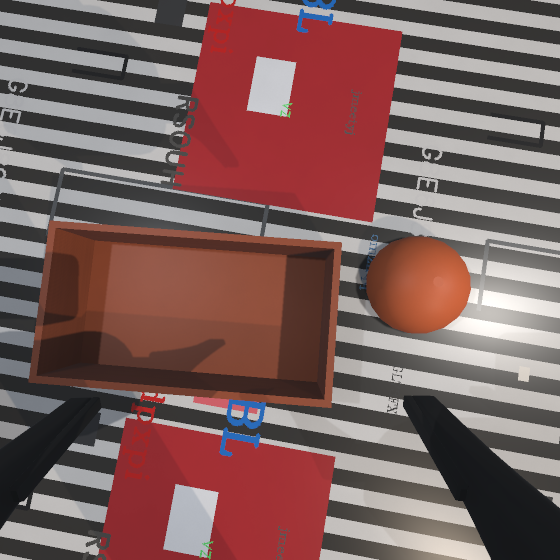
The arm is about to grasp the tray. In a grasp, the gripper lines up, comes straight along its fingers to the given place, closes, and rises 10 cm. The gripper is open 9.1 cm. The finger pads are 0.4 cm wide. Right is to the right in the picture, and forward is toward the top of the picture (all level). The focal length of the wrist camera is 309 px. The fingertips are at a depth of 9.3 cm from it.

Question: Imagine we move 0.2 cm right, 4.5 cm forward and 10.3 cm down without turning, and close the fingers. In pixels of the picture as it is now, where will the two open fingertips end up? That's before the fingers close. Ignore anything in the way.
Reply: (200, 279) and (341, 277)

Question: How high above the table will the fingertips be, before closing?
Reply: 1.2 cm

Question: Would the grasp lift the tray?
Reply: Yes.

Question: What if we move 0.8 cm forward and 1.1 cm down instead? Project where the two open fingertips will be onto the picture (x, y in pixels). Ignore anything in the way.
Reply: (120, 367) and (390, 365)

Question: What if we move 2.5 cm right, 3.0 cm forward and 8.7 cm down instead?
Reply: (232, 301) and (387, 300)

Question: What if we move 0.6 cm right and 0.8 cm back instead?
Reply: (120, 429) and (423, 427)

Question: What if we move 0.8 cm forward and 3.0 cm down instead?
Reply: (146, 357) and (372, 355)

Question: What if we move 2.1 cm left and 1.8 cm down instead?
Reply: (73, 385) and (324, 383)

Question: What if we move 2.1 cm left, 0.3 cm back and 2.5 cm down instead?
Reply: (85, 390) and (323, 388)
